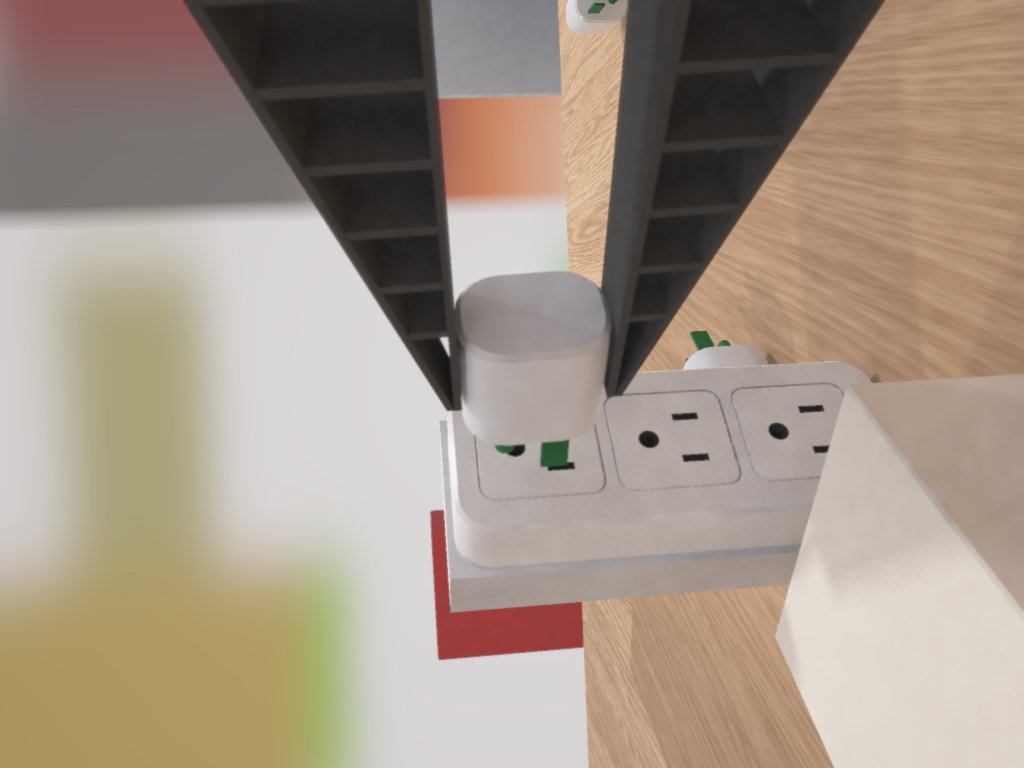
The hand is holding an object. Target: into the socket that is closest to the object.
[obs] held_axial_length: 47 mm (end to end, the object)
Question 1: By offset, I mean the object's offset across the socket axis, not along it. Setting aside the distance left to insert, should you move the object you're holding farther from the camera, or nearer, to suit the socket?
Farther
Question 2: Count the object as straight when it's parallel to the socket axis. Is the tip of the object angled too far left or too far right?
Too far right
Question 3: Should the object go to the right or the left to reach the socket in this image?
The right
